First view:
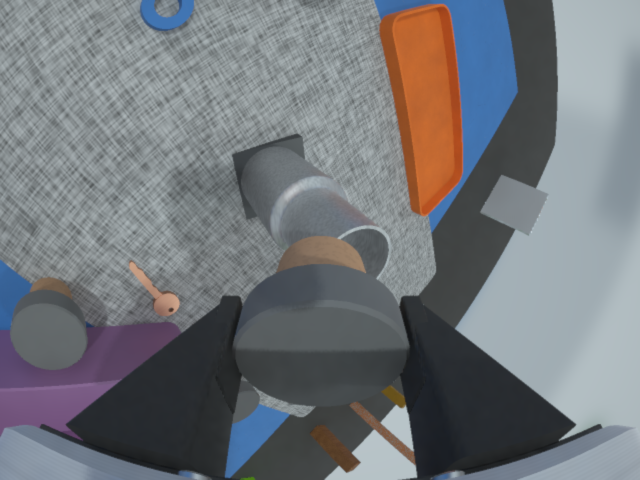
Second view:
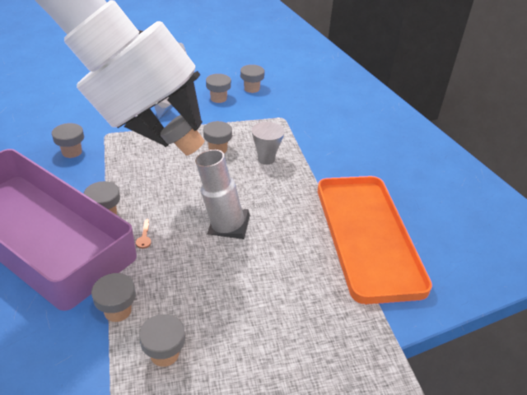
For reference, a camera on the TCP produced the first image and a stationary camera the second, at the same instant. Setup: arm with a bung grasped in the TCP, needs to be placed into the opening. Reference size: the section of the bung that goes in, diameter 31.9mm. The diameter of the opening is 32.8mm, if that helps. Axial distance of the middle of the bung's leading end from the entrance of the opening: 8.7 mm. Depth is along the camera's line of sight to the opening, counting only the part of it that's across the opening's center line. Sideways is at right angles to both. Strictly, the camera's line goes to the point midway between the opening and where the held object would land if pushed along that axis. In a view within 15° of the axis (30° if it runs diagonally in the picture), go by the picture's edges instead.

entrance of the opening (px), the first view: x=355, y=264
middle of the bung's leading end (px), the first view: x=320, y=272
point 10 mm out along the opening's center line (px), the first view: x=369, y=278
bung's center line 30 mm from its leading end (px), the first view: x=320, y=340
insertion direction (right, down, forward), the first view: [-0.44, -0.51, 0.74]
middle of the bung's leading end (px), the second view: x=194, y=147
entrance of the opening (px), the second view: x=209, y=157
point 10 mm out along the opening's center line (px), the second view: x=207, y=151
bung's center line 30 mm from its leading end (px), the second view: x=179, y=128
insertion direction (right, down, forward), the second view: [0.17, 0.77, 0.62]
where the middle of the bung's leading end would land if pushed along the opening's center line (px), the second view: x=196, y=153
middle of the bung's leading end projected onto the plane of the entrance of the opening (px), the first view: x=310, y=258

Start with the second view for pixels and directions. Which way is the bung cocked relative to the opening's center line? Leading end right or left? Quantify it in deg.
right, 22°

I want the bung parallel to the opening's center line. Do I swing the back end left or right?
right

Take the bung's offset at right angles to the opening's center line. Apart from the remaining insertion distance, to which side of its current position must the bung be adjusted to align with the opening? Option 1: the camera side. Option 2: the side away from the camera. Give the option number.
1

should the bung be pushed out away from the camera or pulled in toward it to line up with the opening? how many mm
pulled in toward the camera, 17.6 mm

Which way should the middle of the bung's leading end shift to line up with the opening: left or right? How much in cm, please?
right, 1.34 cm

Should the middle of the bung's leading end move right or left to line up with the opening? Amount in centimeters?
right, 1.34 cm

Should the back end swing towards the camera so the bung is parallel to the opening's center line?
yes

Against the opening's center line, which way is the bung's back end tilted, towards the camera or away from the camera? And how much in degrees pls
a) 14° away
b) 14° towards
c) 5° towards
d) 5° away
a

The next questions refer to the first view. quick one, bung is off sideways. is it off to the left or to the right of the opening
to the left
